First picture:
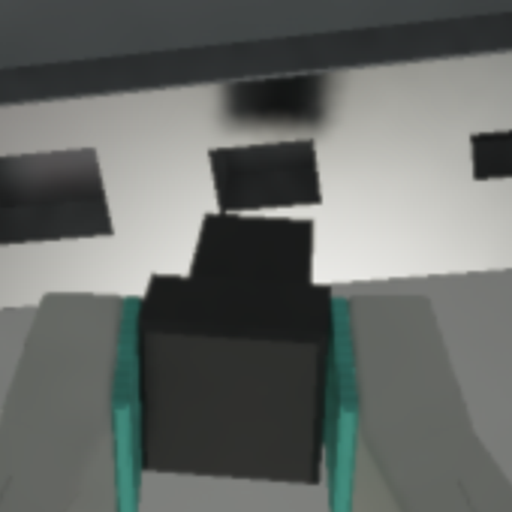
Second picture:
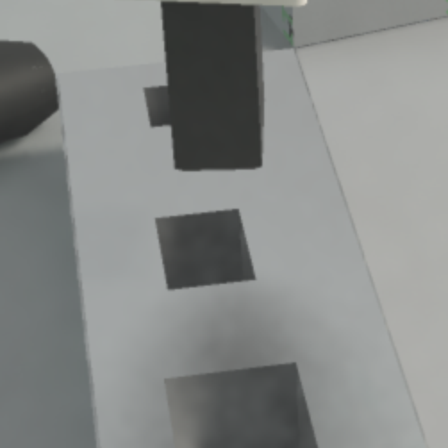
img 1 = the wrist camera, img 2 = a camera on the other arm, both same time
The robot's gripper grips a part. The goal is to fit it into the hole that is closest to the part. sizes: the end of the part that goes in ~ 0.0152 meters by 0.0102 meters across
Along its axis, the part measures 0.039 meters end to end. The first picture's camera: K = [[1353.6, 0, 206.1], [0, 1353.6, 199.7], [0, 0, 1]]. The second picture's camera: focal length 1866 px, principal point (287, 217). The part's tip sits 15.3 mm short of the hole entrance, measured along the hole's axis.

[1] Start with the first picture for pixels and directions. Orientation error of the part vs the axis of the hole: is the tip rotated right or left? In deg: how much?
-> 0°
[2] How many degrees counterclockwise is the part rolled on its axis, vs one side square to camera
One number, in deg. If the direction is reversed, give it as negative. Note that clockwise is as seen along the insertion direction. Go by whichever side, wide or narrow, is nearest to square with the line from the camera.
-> 8
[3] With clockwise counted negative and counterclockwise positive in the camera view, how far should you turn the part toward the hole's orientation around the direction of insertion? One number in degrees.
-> +9°
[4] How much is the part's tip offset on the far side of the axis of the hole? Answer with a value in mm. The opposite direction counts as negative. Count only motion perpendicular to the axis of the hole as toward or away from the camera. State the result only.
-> 2.8
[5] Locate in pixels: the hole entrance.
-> (265, 177)
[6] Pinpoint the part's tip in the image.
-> (259, 244)
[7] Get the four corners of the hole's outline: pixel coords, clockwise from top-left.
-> (207, 149), (313, 138), (323, 204), (218, 213)
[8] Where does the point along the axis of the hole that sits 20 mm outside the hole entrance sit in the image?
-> (252, 242)
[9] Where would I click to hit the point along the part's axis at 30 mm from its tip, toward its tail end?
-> (237, 366)
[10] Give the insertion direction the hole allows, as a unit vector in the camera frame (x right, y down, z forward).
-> [0.12, -0.46, 0.88]
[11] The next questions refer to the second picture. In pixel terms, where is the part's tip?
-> (221, 140)
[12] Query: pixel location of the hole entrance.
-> (204, 248)
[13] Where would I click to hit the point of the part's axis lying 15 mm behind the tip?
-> (214, 29)
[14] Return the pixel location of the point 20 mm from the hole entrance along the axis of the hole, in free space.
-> (194, 109)
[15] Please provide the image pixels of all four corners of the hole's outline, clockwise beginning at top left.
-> (154, 218), (238, 208), (256, 279), (167, 290)
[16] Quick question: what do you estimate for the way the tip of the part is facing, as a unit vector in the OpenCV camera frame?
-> [0.04, 0.83, 0.56]
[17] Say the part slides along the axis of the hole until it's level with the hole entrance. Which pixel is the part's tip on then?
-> (227, 245)
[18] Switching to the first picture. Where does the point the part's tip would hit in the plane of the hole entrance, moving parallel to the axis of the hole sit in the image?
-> (268, 194)
